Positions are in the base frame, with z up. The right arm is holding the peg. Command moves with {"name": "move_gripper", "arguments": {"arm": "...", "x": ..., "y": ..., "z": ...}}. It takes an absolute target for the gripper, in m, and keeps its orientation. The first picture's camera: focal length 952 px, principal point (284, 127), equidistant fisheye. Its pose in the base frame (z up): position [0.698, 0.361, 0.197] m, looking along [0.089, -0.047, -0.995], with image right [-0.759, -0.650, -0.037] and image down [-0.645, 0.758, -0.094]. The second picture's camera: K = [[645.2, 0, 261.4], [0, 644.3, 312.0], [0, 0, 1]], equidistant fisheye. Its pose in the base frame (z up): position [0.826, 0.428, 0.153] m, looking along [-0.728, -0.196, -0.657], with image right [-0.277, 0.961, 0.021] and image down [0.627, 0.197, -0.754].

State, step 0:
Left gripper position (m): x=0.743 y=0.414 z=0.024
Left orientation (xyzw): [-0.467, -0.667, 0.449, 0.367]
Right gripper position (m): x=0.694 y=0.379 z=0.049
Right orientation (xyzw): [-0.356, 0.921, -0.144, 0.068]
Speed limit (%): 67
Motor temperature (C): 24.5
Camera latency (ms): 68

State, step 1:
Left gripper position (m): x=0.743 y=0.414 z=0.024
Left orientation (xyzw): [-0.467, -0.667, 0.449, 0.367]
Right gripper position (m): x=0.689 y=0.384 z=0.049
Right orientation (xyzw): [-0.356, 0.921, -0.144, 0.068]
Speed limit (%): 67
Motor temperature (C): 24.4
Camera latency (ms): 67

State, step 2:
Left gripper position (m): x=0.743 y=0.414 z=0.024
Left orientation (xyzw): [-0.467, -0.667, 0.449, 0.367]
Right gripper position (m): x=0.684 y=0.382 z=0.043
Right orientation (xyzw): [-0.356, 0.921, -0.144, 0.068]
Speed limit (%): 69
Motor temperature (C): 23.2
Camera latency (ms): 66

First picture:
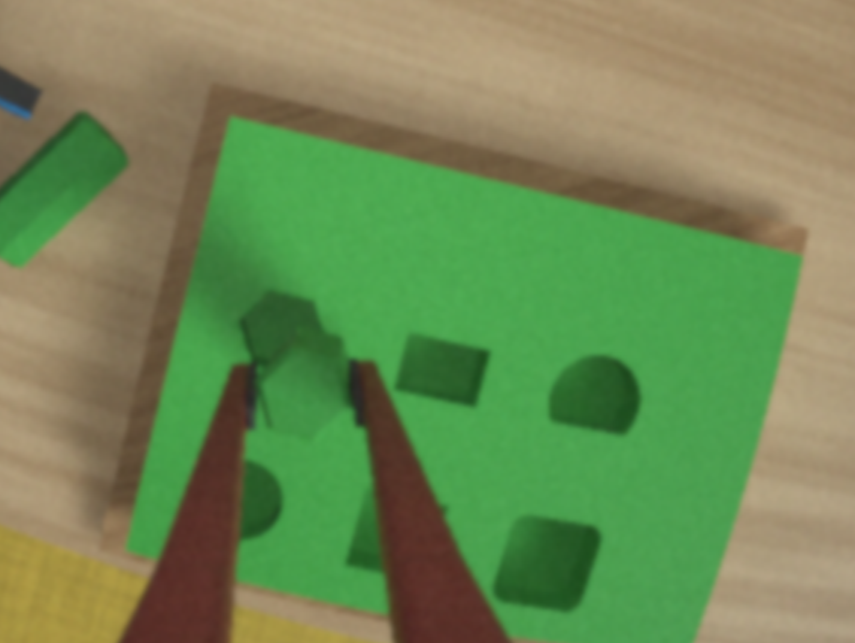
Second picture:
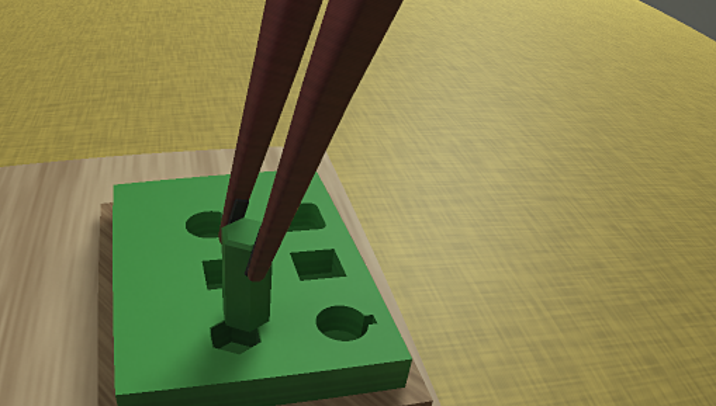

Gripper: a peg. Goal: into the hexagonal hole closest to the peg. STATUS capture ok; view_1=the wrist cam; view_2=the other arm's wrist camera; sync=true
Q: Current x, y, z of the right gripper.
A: x=0.684 y=0.382 z=0.043
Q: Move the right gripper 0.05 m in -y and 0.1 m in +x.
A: {"name": "move_gripper", "arguments": {"arm": "right", "x": 0.784, "y": 0.332, "z": 0.043}}
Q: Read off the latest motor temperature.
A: 23.2 C
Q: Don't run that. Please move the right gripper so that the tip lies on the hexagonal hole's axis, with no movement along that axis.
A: {"name": "move_gripper", "arguments": {"arm": "right", "x": 0.692, "y": 0.381, "z": 0.043}}
